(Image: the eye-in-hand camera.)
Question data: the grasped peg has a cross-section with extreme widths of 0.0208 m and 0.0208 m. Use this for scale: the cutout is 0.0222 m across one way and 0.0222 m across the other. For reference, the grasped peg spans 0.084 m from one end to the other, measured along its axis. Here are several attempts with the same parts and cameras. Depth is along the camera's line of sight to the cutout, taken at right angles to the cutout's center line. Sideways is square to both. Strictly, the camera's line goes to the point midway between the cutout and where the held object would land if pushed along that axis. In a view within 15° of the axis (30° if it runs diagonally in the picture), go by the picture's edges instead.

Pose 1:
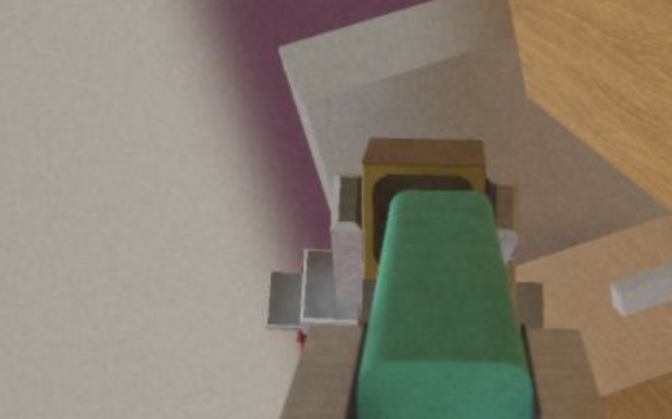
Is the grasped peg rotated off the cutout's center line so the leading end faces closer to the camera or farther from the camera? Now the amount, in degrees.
Farther, 3 degrees

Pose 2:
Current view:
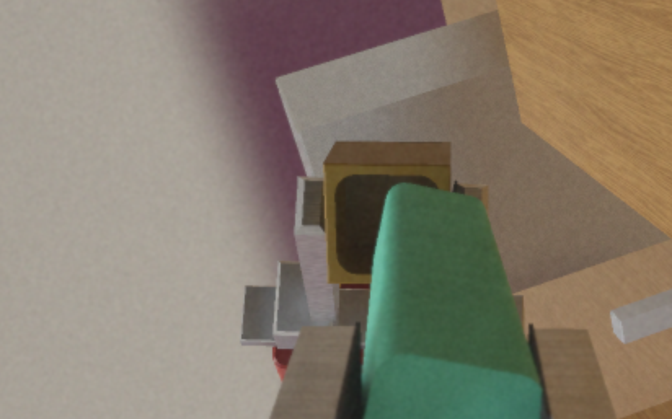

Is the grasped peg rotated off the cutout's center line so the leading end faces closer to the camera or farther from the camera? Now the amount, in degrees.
Farther, 1 degree

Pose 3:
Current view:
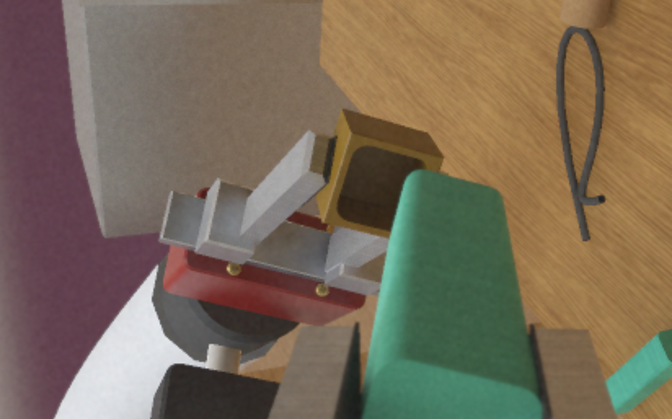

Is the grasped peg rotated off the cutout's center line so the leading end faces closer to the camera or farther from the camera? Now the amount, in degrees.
Farther, 8 degrees

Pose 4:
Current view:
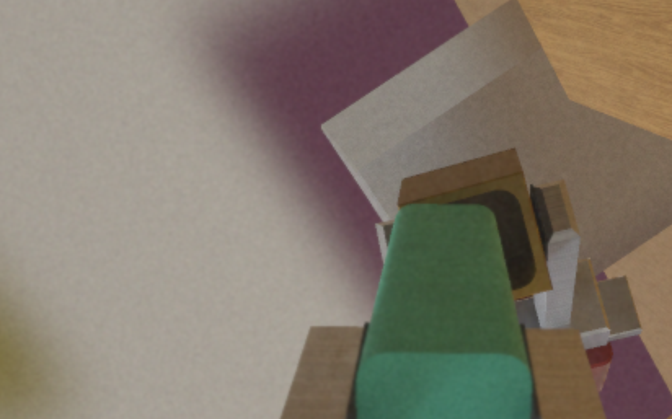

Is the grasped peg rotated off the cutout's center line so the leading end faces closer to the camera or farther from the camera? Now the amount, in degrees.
Farther, 3 degrees

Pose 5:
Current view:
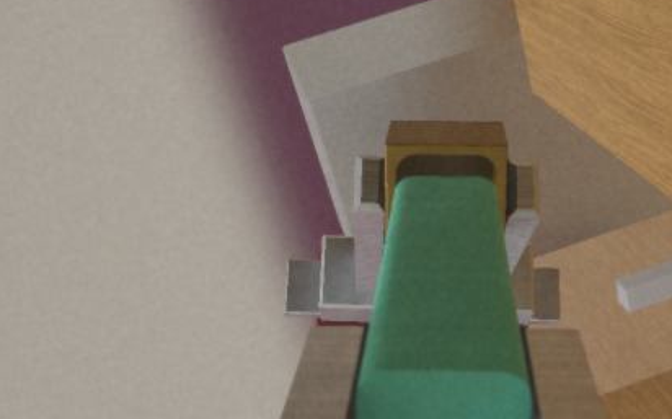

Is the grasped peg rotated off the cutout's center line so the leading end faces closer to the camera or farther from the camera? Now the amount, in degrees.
0 degrees
